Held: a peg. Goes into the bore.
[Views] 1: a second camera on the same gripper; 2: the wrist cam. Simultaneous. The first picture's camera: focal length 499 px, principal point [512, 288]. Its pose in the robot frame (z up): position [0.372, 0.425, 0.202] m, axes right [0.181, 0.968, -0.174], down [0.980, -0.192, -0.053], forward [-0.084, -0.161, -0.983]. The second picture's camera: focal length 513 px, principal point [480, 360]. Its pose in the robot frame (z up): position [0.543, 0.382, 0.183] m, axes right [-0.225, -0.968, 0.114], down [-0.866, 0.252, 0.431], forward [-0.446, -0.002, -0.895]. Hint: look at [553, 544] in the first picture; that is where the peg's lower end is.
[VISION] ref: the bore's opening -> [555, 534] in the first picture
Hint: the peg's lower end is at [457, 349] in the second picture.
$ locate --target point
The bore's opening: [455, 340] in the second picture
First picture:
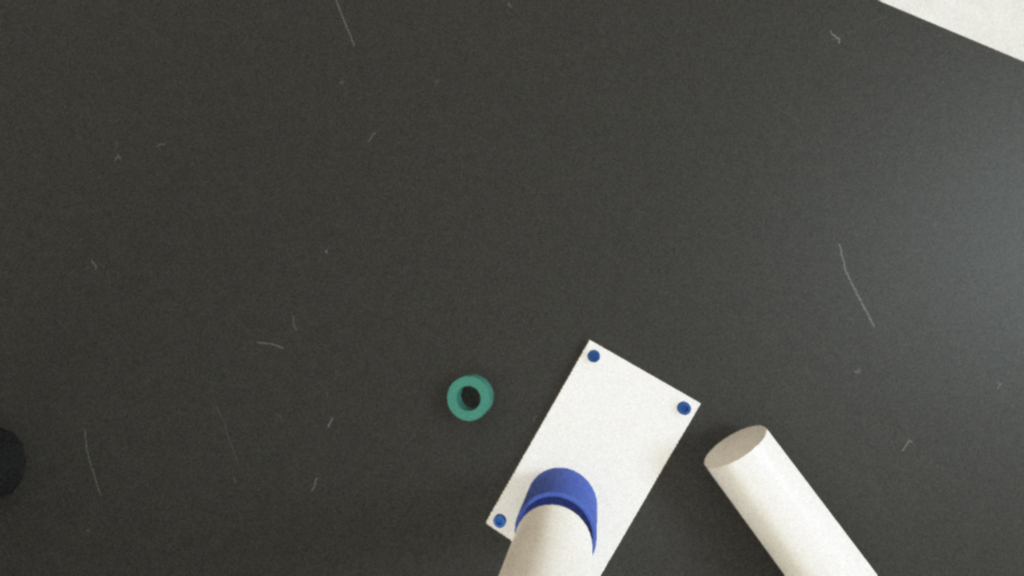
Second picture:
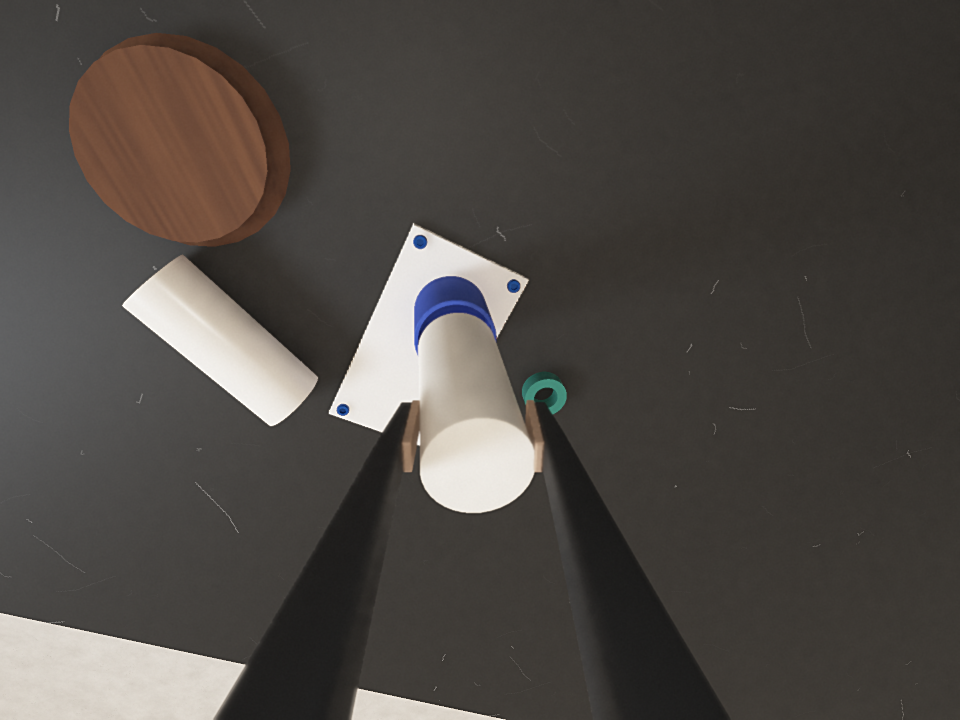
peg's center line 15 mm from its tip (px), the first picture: [549, 562]
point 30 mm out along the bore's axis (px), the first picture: [547, 571]
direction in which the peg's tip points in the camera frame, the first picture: [0.17, 0.05, 0.98]
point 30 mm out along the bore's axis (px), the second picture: [461, 373]
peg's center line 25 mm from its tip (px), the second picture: [462, 378]
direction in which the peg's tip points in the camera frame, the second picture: [-0.11, -0.43, 0.89]
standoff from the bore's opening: 9.0 mm
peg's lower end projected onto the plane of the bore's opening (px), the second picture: [455, 340]
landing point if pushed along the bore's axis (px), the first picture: [555, 534]
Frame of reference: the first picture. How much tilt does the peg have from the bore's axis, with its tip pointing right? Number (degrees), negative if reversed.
0
